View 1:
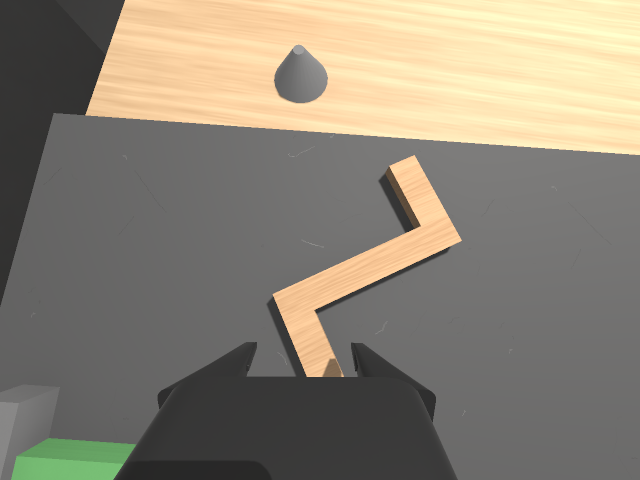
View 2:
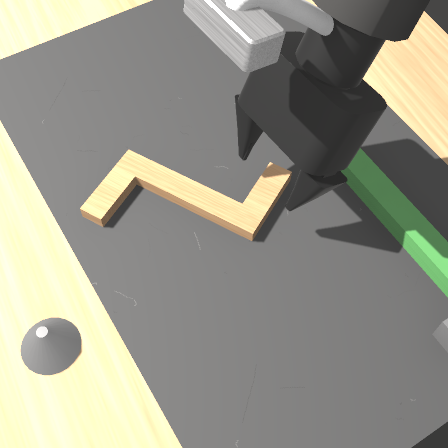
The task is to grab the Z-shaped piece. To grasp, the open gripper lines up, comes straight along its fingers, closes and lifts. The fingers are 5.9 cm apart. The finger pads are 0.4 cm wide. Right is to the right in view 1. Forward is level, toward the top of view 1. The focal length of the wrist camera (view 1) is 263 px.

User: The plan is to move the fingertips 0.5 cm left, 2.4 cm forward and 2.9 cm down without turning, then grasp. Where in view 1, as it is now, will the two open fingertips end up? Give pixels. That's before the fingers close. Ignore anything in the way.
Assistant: (260, 302) and (339, 303)

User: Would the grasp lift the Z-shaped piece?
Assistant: Yes
